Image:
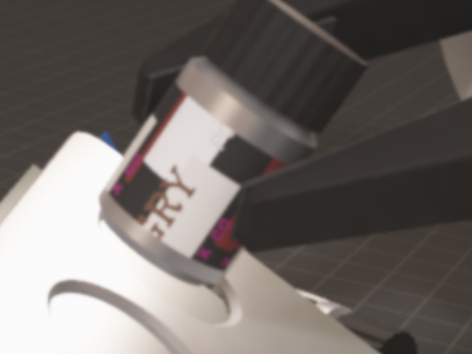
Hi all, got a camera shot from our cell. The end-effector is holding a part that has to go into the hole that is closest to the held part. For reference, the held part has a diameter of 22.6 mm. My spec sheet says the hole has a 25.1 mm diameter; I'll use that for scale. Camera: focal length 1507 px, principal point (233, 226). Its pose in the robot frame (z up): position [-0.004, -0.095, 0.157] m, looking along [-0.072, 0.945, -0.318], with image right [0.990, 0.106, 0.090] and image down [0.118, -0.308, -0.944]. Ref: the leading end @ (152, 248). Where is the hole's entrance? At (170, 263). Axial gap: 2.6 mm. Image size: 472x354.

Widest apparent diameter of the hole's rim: 161 px
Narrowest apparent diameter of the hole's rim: 57 px
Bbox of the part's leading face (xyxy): [100, 211, 203, 286]
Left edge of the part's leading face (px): (101, 213)
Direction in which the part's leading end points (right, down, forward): [-0.57, 0.80, 0.18]
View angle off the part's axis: 77°
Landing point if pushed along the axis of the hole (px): (142, 261)
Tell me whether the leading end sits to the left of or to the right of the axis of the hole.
Left
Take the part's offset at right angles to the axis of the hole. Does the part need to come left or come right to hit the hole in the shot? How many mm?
Right, 3.6 mm
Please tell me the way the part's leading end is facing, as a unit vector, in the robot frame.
[-0.48, -0.14, -0.87]
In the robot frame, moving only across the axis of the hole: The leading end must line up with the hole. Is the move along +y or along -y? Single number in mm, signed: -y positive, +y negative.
-6.3
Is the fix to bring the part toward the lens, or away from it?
Away from the lens, 6.7 mm.
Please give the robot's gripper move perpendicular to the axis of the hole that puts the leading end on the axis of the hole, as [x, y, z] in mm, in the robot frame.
[3.5, 6.3, -2.2]
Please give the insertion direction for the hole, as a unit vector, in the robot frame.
[-0.53, 0.00, -0.85]
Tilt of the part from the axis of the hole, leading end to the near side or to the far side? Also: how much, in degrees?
Near side, 8°
